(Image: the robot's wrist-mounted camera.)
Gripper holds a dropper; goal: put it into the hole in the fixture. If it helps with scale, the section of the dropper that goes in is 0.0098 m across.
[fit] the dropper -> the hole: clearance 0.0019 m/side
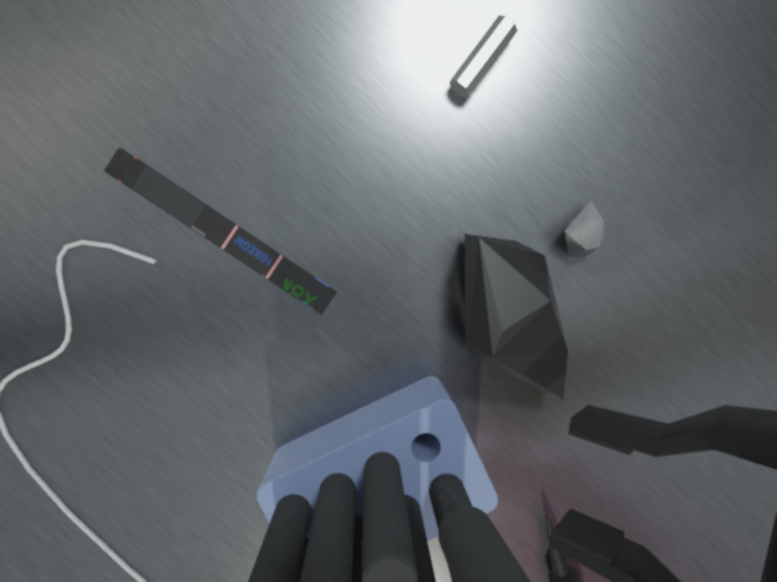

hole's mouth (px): (425, 447)
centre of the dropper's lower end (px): (440, 483)
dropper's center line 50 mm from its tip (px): (480, 562)
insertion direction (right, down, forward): [-0.04, -0.06, 1.00]
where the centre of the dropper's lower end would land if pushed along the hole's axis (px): (425, 439)
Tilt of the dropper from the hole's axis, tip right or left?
left
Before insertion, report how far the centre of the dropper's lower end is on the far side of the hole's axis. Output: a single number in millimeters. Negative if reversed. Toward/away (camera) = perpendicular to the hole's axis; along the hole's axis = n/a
-3.5
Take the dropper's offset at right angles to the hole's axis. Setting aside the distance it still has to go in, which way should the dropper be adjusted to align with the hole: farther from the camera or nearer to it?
Farther
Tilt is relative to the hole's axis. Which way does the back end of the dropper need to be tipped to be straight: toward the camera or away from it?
The back end needs to be tipped away from the camera.
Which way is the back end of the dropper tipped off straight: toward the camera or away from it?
The back end is tipped toward the camera.
